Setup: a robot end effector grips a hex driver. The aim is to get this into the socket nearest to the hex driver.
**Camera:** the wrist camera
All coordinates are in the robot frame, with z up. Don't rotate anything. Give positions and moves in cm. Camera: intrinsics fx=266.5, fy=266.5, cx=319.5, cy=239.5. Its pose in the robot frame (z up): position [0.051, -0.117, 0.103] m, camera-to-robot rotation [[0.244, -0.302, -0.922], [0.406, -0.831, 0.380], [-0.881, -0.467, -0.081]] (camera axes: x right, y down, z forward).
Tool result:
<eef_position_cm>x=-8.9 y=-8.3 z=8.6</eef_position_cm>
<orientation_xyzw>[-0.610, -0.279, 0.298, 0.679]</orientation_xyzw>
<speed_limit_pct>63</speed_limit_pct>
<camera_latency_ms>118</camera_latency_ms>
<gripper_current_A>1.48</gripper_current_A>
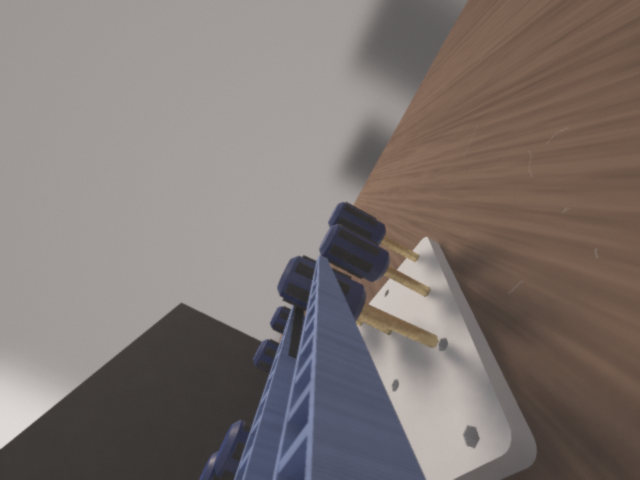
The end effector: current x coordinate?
-8.9 cm
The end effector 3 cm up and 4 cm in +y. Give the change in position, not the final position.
x=0.0 y=4.0 z=3.0
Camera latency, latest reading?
118 ms
